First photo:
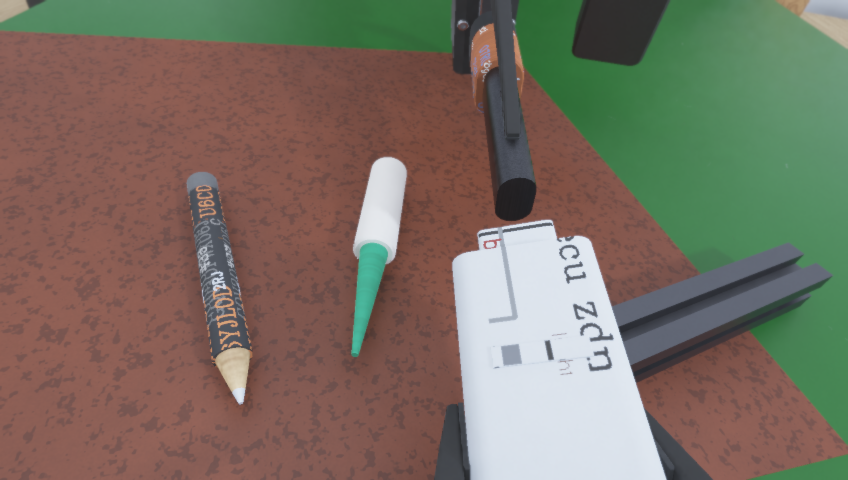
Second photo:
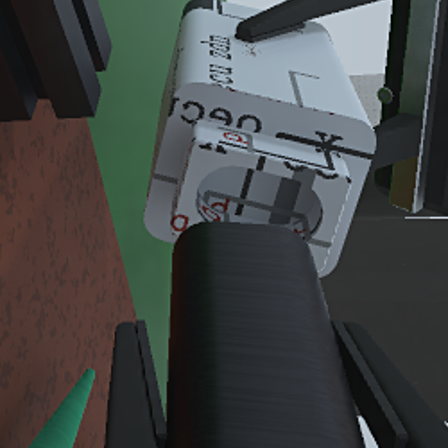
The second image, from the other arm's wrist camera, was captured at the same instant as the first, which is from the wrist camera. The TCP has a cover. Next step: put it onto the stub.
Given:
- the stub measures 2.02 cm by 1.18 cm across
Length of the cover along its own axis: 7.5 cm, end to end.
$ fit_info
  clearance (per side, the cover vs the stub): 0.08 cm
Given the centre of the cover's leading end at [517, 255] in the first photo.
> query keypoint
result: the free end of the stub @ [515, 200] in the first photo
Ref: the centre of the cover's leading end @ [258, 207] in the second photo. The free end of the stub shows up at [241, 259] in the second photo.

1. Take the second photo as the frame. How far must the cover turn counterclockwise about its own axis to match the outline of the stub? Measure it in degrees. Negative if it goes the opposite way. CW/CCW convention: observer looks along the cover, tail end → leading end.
-11

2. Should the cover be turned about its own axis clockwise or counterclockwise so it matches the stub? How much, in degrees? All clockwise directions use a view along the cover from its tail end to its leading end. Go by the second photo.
Clockwise, 11 deg

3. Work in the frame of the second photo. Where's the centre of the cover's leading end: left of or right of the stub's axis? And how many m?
Right, 0.0037 m

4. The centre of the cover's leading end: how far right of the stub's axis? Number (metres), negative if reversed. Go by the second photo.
+0.0037

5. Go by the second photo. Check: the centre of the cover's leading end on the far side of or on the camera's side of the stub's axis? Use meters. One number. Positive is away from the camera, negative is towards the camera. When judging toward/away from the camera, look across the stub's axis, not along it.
+0.0034

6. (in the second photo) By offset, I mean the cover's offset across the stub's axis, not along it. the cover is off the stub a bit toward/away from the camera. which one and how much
away, 3.4 mm

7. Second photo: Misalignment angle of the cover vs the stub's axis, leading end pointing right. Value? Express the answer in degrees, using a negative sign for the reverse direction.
-2

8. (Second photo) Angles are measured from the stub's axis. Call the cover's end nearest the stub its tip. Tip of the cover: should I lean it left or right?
Right.

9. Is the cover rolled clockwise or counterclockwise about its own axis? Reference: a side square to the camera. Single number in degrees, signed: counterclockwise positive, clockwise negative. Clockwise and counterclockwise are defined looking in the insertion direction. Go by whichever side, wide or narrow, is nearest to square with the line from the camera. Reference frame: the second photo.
+20

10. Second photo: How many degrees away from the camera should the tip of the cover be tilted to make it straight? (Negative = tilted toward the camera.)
-2°

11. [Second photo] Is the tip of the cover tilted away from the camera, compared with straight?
Yes

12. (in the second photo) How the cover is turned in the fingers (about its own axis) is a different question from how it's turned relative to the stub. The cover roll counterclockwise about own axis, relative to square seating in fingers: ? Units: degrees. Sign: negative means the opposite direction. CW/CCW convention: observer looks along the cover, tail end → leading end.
+11

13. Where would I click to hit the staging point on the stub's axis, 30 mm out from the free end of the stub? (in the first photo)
[527, 282]

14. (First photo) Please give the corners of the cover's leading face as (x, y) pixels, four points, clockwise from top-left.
[476, 230], [552, 218], [552, 277], [488, 286]

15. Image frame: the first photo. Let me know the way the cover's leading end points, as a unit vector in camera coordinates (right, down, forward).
[-0.03, -0.78, 0.62]

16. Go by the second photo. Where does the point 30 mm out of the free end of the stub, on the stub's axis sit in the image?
[232, 177]

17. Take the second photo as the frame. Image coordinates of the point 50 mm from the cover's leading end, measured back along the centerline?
[246, 104]

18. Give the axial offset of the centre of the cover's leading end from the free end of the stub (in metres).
0.0241 m

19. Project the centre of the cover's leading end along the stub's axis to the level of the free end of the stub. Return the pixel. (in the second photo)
[270, 278]

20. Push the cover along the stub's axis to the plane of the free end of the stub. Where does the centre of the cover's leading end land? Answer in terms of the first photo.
[508, 191]

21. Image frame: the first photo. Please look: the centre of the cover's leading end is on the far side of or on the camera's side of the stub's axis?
Camera's side

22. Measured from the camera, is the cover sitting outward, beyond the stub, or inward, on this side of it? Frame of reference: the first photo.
Inward
